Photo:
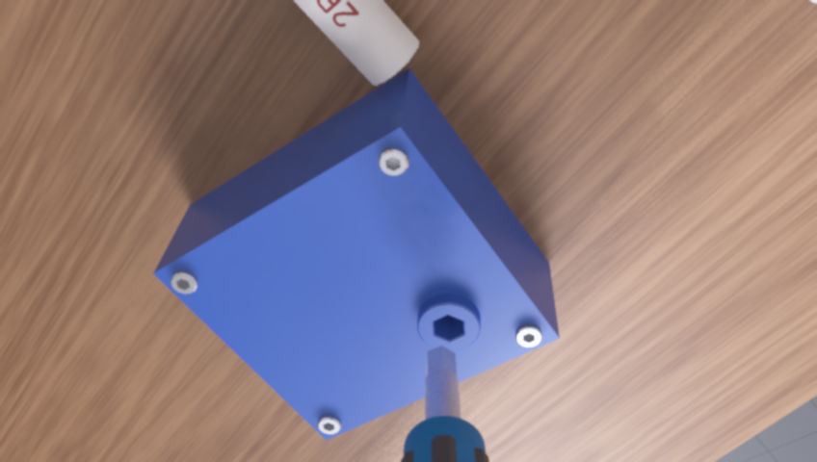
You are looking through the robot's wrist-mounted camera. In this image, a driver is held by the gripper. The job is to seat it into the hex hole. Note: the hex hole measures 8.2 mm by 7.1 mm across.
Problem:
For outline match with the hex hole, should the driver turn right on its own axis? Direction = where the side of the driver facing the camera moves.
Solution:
No

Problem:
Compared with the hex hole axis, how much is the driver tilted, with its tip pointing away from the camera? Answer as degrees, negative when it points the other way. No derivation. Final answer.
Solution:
12

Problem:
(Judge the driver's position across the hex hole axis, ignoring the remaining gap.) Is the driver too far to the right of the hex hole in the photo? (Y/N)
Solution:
N

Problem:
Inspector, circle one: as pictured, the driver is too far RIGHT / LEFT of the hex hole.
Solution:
Left

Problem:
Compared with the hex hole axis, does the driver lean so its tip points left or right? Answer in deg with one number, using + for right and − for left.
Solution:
-3

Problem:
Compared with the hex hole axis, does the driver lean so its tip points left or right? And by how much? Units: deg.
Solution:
3 degrees left

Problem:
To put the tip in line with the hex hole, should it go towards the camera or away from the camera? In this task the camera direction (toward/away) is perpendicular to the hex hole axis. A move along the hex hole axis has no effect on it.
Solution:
Towards

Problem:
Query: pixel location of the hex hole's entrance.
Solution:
(448, 328)

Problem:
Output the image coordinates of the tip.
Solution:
(440, 358)

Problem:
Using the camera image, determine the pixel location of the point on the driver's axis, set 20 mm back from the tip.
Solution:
(442, 408)

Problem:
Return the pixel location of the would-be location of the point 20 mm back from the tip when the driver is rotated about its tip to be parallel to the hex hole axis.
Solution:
(437, 424)

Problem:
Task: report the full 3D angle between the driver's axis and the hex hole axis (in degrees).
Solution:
13
